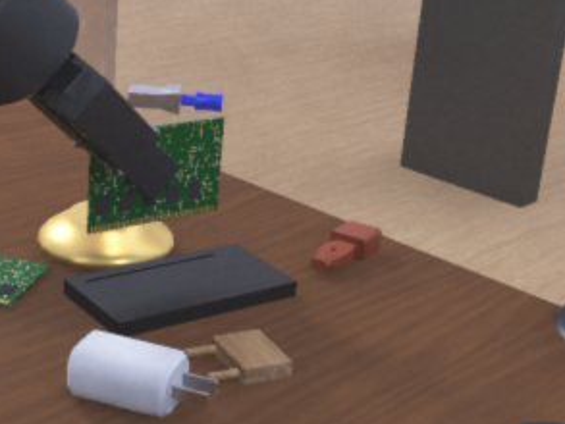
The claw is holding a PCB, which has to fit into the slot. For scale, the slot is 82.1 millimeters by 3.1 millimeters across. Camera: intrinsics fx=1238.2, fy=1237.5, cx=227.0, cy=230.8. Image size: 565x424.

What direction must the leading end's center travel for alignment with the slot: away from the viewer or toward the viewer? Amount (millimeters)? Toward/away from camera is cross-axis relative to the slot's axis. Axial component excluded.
Can't tell exactly from this view: somewhere between 7.0 mm toward and 4.0 mm away. A closer look or another angle would help.
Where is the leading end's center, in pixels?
(153, 221)
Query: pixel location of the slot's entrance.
(151, 266)
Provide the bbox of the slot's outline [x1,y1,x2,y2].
[84, 253, 215, 281]
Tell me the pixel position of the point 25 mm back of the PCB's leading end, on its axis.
(156, 177)
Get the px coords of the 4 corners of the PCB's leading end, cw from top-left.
(89, 232), (212, 210), (214, 211), (91, 233)
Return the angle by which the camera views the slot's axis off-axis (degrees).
66
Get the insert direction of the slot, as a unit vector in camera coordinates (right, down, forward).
[-0.07, 0.92, 0.38]
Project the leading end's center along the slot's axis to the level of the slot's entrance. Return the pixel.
(151, 267)
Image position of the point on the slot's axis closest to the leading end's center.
(154, 221)
